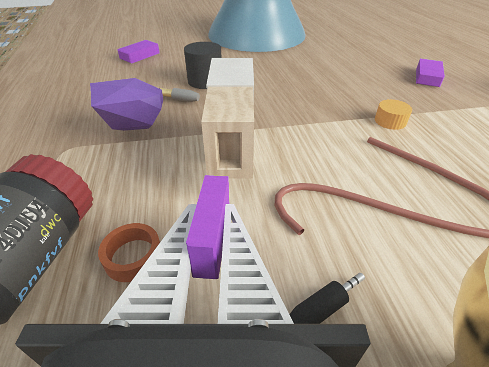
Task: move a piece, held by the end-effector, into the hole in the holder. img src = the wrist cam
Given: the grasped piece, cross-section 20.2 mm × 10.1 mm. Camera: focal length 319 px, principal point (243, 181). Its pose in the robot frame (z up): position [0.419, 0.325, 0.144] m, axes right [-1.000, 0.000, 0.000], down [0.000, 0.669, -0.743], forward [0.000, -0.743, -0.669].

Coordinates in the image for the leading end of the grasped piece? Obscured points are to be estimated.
(218, 192)
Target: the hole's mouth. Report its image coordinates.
(229, 152)
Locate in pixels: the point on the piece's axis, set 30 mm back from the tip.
(206, 244)
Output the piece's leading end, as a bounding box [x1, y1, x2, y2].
[207, 175, 227, 207]
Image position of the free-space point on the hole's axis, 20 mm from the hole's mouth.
(227, 179)
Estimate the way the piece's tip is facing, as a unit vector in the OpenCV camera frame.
[0.08, -0.63, 0.77]
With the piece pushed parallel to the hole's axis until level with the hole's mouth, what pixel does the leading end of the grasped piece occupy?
(220, 162)
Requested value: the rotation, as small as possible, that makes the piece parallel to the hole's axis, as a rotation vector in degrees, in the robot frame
[-3, 0, 5]
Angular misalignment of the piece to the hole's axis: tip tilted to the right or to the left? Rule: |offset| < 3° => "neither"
right
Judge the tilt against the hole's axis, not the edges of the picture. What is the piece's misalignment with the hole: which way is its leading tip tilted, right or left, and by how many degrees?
Right, 4.8 degrees
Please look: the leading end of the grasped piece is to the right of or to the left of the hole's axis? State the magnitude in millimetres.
left, 3.7 mm
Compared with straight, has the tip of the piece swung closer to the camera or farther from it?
farther
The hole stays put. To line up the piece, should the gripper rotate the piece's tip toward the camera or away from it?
Rotate the tip 2.2° toward the camera.
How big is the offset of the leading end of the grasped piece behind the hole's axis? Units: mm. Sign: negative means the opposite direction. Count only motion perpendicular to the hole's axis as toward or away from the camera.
6.8
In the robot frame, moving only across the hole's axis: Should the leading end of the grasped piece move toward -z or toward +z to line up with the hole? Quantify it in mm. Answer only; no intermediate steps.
+z, 6.4 mm
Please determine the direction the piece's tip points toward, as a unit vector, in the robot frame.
[-0.08, -1.00, -0.05]
